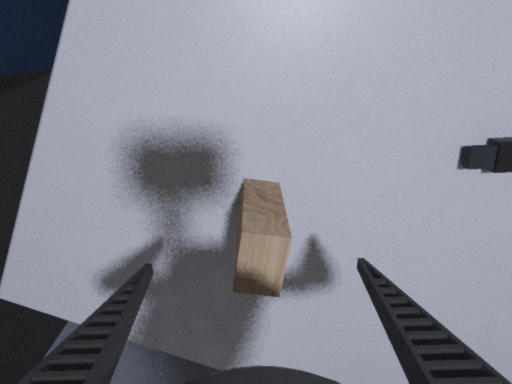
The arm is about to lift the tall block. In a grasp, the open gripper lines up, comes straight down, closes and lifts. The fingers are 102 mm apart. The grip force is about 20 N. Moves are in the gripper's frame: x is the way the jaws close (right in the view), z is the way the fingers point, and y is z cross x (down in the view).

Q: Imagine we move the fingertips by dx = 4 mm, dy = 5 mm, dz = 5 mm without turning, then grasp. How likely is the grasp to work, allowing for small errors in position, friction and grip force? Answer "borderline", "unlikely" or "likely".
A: borderline

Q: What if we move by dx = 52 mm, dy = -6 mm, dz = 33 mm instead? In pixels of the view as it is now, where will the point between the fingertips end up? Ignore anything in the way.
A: (344, 222)

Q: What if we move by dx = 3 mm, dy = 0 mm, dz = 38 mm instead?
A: (260, 229)
